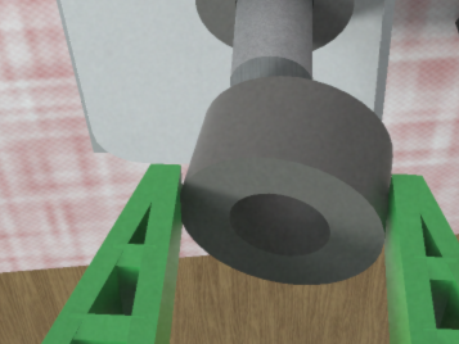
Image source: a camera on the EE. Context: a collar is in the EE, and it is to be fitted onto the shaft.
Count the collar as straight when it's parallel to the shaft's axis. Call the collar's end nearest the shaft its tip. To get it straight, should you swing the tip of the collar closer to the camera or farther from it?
closer

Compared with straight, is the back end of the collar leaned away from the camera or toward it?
Toward the camera

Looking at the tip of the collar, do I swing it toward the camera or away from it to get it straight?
Toward

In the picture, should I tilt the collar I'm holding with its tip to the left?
Yes

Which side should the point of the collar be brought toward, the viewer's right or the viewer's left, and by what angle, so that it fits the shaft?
The viewer's left, 9°

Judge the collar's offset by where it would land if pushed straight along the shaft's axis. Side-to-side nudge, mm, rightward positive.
-4 mm

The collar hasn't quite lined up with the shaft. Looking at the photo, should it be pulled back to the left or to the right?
It should be pulled back to the left.

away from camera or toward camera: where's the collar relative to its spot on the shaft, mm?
toward camera, 2 mm
